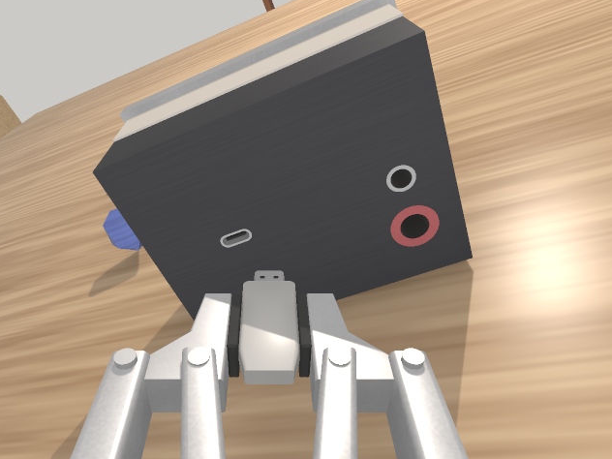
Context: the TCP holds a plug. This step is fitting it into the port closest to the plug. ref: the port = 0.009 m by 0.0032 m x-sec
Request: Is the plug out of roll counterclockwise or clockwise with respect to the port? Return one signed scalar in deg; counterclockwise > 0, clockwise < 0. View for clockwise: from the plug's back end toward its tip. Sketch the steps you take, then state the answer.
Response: Across its tip, its midline runs from (254, 273) to (283, 273)
Matched to the port, that would run from (255, 278) to (282, 269)
So it's rolled about 23° clockwise
Answer: -23
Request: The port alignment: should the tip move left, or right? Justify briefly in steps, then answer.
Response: Tip at (269, 273), port at (236, 238)
Gap along the axis ≈ 18.0 mm
Pushed straight in, it lands at (269, 239)
Its miss has a component of 33.2 px right
Scale that way ≈ 3.19 px/mm
Offset = 33.2 / 3.19 = 10.4 mm
Answer: left
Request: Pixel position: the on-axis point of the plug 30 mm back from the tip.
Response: (269, 351)
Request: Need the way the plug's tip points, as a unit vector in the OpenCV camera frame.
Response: [0.00, -0.57, 0.82]
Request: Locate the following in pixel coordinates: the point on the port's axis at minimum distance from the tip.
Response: (232, 272)
